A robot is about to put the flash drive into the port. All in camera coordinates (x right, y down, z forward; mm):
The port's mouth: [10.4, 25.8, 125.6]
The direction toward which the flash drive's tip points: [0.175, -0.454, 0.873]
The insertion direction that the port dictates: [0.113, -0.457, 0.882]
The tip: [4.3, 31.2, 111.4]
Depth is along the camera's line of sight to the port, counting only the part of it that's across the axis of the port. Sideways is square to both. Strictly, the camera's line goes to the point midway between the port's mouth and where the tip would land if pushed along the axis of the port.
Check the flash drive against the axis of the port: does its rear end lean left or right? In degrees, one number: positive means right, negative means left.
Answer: -4

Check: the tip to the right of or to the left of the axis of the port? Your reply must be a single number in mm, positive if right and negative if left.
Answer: -4.5

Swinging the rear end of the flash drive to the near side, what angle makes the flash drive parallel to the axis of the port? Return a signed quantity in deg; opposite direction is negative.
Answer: 0

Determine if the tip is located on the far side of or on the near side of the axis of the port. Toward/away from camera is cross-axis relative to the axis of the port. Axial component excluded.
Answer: near side
